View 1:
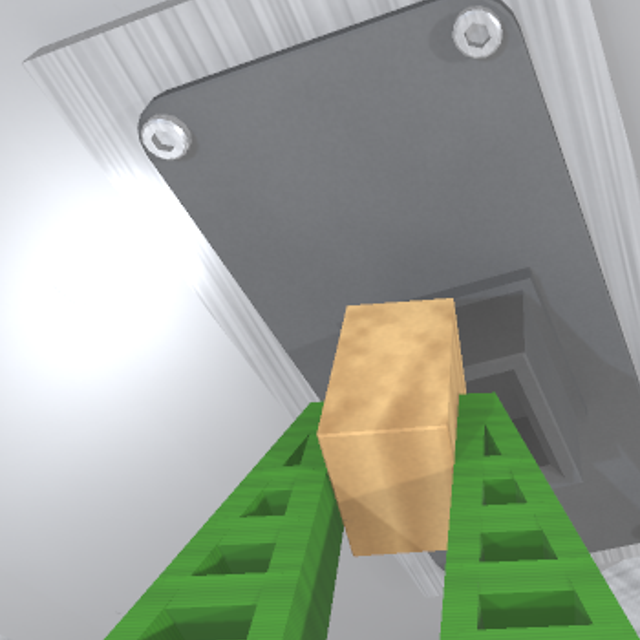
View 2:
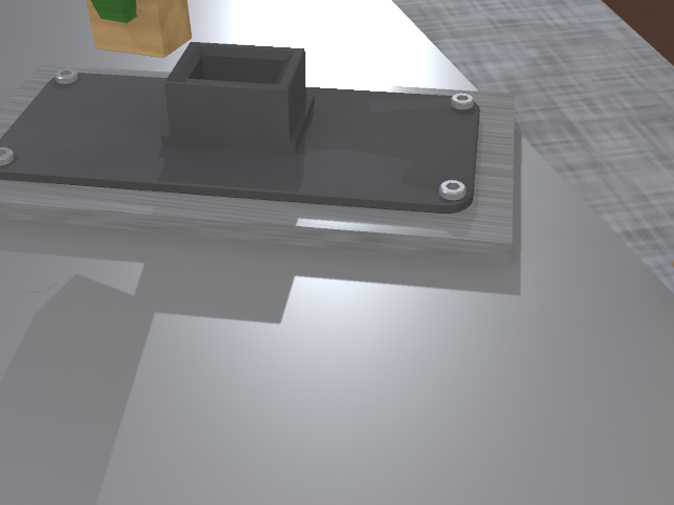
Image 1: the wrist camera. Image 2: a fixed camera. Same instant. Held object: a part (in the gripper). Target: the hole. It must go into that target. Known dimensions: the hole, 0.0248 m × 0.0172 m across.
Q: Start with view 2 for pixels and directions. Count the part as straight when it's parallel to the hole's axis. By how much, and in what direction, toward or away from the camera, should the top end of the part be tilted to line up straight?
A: 3° toward the camera

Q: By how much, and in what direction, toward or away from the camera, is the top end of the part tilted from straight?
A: 3° away from the camera

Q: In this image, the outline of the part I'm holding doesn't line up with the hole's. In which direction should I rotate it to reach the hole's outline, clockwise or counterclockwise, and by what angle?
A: Counterclockwise, 15°.

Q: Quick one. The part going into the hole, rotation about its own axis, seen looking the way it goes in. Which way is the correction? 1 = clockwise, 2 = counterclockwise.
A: 2

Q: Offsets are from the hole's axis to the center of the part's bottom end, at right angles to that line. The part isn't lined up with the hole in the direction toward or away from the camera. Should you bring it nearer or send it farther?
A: Nearer

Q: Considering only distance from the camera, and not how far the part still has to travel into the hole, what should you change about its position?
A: Move it closer to the camera

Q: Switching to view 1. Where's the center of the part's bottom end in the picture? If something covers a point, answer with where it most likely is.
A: (411, 361)

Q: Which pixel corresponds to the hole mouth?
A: (481, 440)

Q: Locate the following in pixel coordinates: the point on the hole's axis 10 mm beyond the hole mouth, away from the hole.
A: (480, 489)

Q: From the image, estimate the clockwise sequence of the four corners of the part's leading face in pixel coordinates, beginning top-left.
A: (347, 304), (453, 296), (469, 412), (374, 419)

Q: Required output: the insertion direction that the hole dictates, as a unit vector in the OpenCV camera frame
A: [-0.01, -0.61, 0.79]

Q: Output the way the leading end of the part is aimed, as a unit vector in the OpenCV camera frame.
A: [-0.03, -0.57, 0.82]

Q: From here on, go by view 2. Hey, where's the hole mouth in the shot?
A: (236, 64)

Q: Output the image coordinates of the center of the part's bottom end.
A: (144, 43)

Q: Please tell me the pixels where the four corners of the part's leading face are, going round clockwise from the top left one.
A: (95, 49), (125, 30), (192, 38), (164, 58)

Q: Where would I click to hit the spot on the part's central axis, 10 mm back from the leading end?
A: (138, 9)

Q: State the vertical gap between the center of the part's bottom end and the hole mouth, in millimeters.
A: 5.2 mm

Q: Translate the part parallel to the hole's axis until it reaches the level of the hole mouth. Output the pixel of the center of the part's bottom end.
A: (146, 61)

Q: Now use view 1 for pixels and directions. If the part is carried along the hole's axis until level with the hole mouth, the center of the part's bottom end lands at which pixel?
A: (414, 337)
